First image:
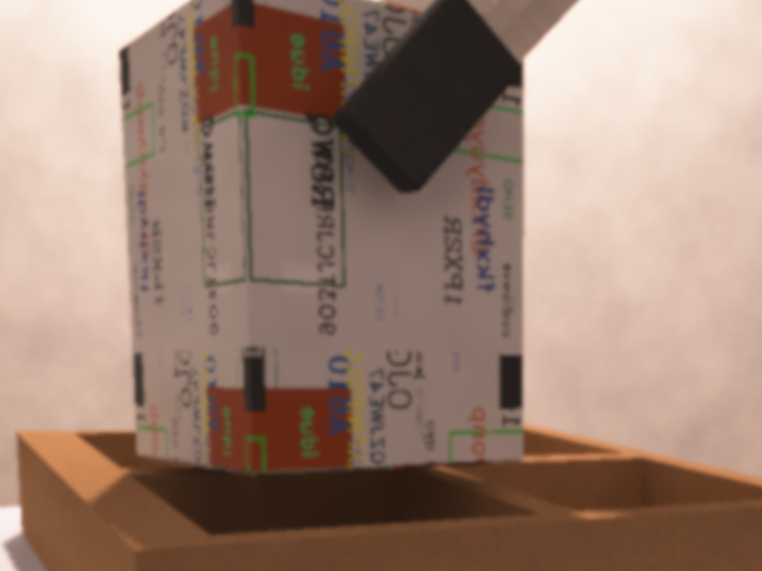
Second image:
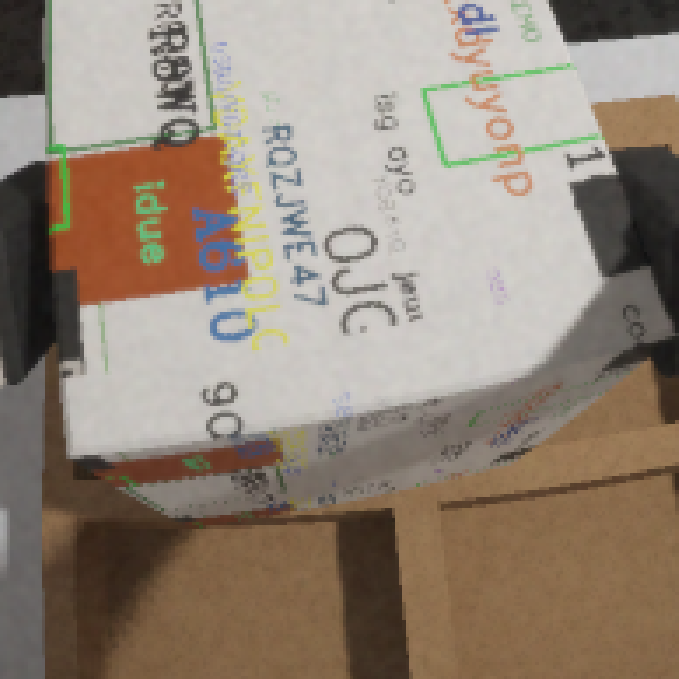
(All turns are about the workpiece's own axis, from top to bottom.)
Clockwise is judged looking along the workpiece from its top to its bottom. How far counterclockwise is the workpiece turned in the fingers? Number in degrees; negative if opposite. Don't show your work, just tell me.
12
